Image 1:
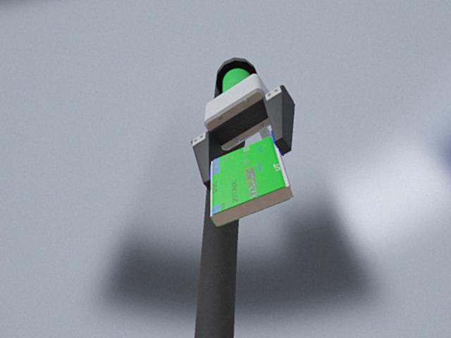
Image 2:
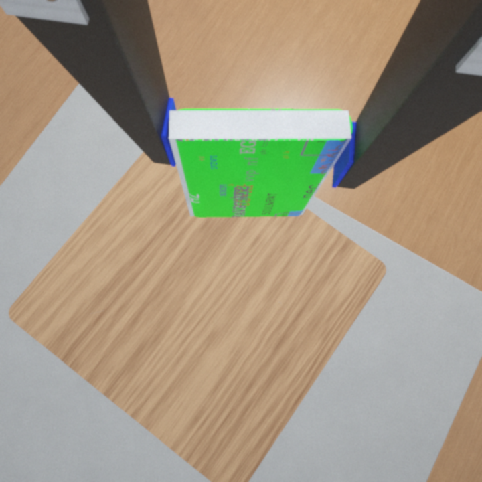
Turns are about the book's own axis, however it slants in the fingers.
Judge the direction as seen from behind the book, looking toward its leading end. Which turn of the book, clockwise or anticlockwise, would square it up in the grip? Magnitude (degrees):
9° clockwise
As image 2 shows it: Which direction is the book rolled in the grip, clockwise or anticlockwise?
Anticlockwise
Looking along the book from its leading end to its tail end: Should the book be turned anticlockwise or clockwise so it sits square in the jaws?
Anticlockwise
